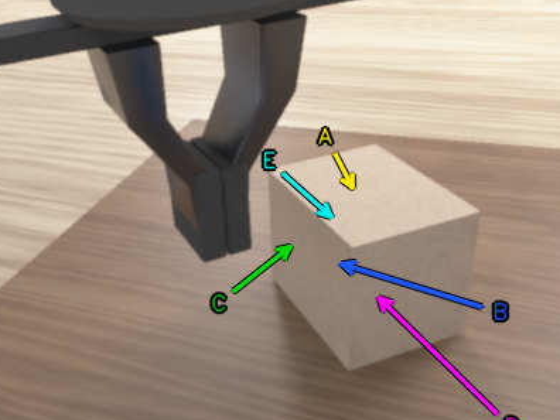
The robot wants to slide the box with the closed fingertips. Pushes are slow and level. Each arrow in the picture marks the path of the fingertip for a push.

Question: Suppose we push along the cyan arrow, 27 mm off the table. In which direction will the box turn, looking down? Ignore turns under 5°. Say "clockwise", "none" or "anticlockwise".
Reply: none
